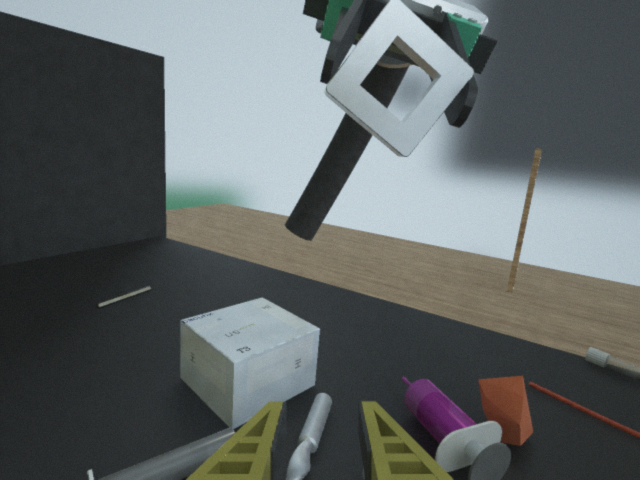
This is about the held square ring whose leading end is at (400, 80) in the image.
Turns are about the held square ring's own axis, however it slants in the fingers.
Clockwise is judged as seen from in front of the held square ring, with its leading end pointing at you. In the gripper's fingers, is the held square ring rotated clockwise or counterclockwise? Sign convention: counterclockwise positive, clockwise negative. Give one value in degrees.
-20

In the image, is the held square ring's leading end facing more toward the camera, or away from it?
Toward

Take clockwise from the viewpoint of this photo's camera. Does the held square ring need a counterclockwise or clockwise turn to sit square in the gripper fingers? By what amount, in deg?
Counterclockwise, 20°

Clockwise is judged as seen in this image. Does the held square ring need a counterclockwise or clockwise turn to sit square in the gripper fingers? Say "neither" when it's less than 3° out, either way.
Counterclockwise
